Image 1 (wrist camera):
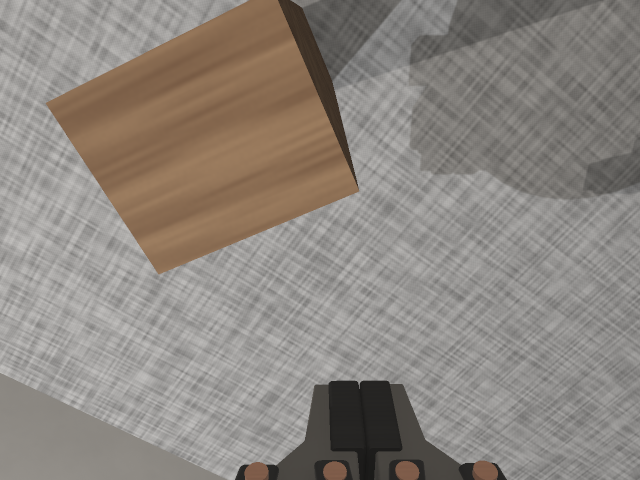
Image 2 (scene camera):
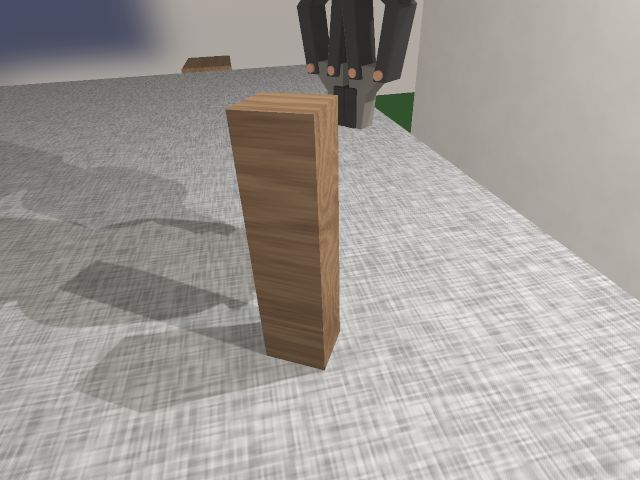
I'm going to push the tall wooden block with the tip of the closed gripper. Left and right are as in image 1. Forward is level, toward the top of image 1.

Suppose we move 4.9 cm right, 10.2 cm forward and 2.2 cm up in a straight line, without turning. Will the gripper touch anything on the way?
No.
